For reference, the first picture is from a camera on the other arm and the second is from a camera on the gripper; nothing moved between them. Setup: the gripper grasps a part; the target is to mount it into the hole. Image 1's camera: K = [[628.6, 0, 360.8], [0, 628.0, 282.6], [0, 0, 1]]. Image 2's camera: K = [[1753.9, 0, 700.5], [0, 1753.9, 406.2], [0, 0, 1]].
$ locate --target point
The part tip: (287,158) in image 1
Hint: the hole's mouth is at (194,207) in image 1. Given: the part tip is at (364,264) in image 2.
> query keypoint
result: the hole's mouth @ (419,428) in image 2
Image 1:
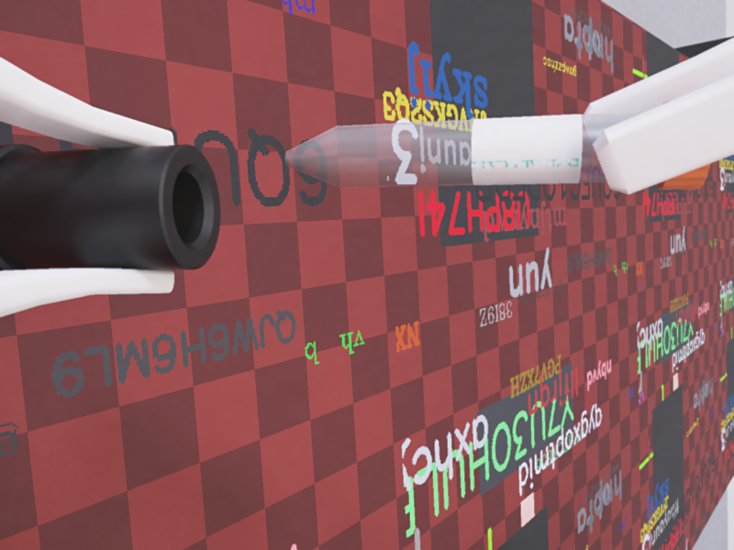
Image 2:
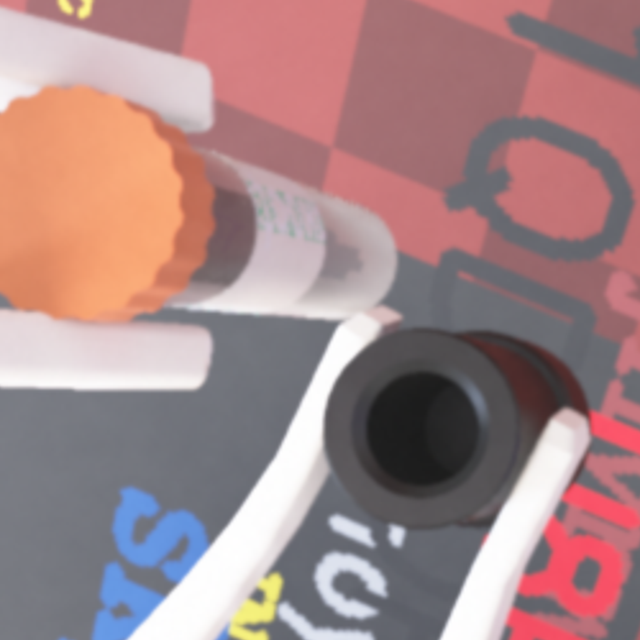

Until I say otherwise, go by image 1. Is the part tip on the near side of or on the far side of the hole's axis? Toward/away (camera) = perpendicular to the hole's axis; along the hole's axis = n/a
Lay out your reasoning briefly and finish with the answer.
Image 1: tip at (287,158), hole at (194,207)
Image 2: tip at (364,264), hole at (419,428)
Let g be the gap along the axis, d the offset away from image 1's camera, and s the offset downward in image 1
s ≈ -7.5 mm
In image 1 it looks 16.4 mm out along the axis: 0.89 g + 0.46 d + 0.02 s = 16.4
In image 2 it looks -15.2 mm across the axis (down is positive): -0.95 d + 0.33 s = -15.2
Solving: g = 11.7 mm, d = 13.4 mm
Final answer: Far side
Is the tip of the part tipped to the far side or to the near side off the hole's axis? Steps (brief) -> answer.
If it were straight, the part would be seen about 71° from end-on
It's seen about 69° from end-on
Its back end leans 71 - 69 = 2° to the near side, so its tip points to the far side
Final answer: Far side
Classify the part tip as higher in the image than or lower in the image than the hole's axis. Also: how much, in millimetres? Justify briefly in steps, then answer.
Tip at (287,158), hole at (194,207)
Gap along the axis ≈ 11.7 mm
Pushed straight in, it lands at (226,161)
Its miss has a component of 44.7 px toward the top of the picture
Scale that way ≈ 5.94 px/mm
Offset = 44.7 / 5.94 = 7.5 mm
Final answer: Higher, 7.5 mm
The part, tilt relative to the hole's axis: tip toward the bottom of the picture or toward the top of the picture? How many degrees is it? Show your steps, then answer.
Tip at (287,158)
30 mm back along its center line: (459,153)
If it were straight, that would be at (460,150)
The difference has a component of 2.3 px toward the bottom of the picture
At about 6.19 px/mm, that's 2.3 / 6.19 = 0.4 mm
Its back end leans asin(0.4 / 30) = 1° that way, so its tip points toward the top of the picture
Final answer: Up, 1°
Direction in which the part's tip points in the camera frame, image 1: [-0.97, -0.02, 0.26]
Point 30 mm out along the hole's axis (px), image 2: (340,428)
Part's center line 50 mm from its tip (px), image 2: (170,224)
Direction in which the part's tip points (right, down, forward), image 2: [0.06, -0.03, 1.00]
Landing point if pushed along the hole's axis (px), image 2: (393,275)
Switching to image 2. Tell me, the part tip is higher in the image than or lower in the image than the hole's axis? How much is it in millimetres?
Higher, 15.2 mm
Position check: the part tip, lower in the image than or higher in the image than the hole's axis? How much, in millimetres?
Higher, 15.2 mm
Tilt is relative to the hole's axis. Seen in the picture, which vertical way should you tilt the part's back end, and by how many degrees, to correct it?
Up, 2°
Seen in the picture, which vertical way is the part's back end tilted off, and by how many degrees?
Down, 2°
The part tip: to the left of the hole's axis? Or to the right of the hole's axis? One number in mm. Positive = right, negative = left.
-2.7
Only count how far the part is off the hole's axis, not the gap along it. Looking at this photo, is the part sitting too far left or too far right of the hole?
It's sitting too far left.
